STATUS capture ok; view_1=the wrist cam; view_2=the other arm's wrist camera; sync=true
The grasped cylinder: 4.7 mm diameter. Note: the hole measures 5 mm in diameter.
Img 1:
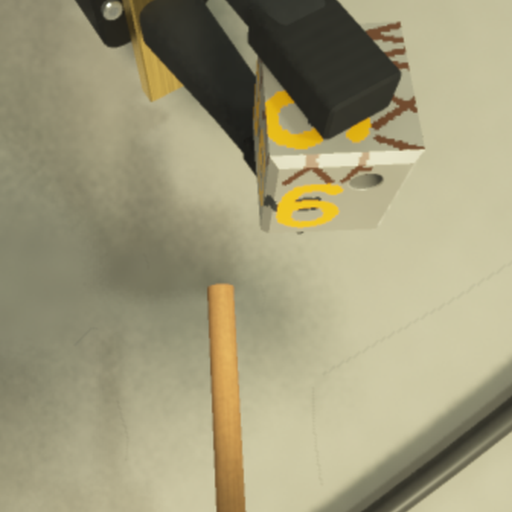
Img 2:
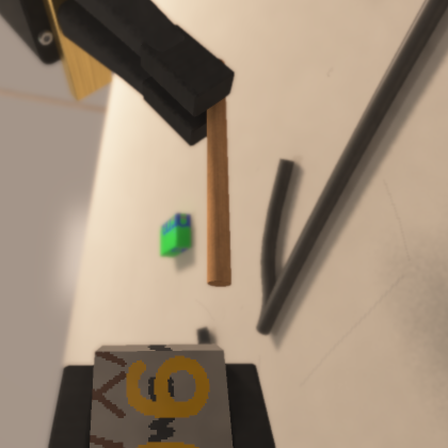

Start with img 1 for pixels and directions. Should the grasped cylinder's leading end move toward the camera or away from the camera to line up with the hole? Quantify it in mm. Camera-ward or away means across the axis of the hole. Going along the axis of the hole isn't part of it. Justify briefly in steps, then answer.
Img 1: tip at (220, 287), hole at (366, 182)
Img 2: tip at (219, 283), hole at (131, 351)
Let g be the gap along the axis, d the offset away from img 1's camera, and s the offset to the right in img 1
s ≈ -25.2 mm
In img 1 it looks 13.9 mm out along the axis: 0.89 g + 0.45 d + 0.07 s = 13.9
In img 2 it looks 16.9 mm across the axis (right is positive): 1.0 d - 0.07 s = 16.9
Solving: g = 9.9 mm, d = 15.1 mm
Final answer: toward, 15.1 mm
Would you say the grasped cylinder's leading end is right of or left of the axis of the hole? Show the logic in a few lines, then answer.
Tip at (220, 287), hole at (366, 182)
Gap along the axis ≈ 9.9 mm
Pushed straight in, it lands at (218, 236)
Its miss has a component of 150.7 px left
Scale that way ≈ 5.98 px/mm
Offset = 150.7 / 5.98 = 25.2 mm
Final answer: left
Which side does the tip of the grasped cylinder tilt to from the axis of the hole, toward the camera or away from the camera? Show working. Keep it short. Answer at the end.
If it were straight, the grasped cylinder would be seen about 72° from end-on
It's seen about 76° from end-on
Its rear end leans 76 - 72 = 4° away from the camera, so its tip points toward the camera
Final answer: toward
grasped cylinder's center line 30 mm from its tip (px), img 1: (228, 465)
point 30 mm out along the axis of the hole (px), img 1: (395, 379)
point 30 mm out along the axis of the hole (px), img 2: (132, 232)
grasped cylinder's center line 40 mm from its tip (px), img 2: (217, 119)
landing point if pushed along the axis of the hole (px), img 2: (224, 337)
